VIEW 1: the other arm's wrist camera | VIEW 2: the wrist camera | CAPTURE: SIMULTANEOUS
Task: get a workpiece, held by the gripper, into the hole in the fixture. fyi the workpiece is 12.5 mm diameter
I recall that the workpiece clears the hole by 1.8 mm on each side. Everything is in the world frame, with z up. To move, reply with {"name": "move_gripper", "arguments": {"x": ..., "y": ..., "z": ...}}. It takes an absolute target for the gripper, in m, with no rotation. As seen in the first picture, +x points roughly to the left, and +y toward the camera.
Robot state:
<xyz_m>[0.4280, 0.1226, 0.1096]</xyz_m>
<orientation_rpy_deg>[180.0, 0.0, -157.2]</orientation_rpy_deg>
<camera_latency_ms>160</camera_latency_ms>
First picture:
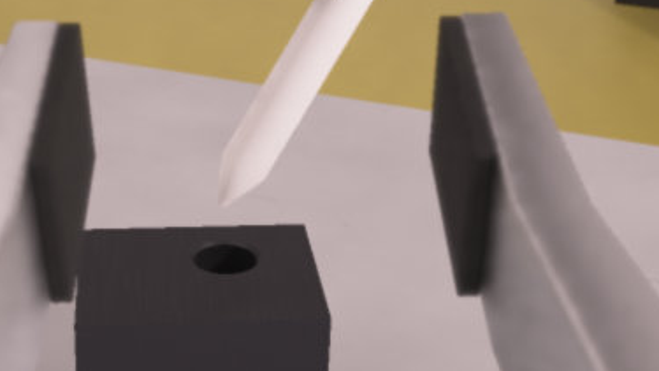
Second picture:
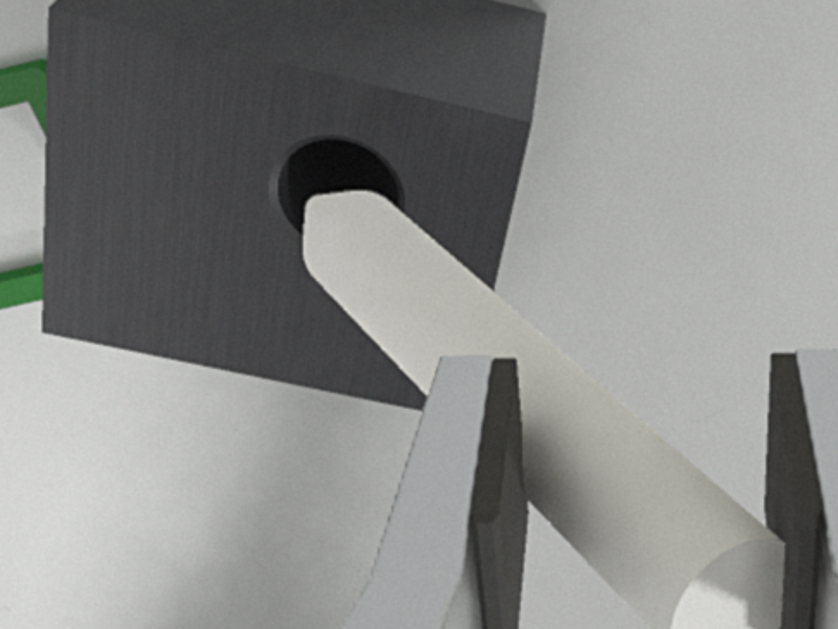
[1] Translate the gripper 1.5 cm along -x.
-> {"name": "move_gripper", "arguments": {"x": 0.4130, "y": 0.1226, "z": 0.1096}}
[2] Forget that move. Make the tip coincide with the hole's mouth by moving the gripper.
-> {"name": "move_gripper", "arguments": {"x": 0.4265, "y": 0.1272, "z": 0.0970}}
